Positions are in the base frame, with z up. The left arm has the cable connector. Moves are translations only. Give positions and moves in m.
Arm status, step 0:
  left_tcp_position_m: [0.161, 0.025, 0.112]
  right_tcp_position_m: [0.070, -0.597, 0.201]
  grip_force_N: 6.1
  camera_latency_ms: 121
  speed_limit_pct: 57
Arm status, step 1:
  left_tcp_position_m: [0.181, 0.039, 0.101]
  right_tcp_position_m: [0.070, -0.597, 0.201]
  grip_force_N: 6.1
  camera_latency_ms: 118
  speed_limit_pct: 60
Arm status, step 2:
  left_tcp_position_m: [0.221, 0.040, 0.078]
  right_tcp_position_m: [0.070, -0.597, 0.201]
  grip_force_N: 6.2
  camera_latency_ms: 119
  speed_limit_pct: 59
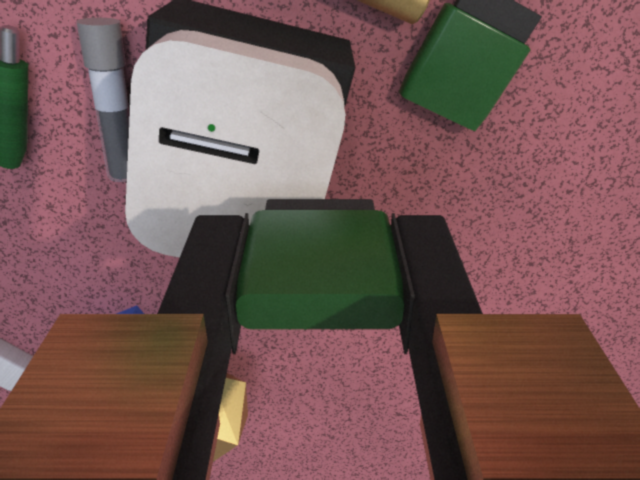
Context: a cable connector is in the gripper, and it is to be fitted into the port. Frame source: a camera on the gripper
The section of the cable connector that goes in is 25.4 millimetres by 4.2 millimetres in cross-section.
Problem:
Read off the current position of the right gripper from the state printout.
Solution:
[0.070, -0.597, 0.201]

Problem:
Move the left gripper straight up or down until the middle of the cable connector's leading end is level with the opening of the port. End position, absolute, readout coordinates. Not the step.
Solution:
[0.221, 0.040, 0.060]
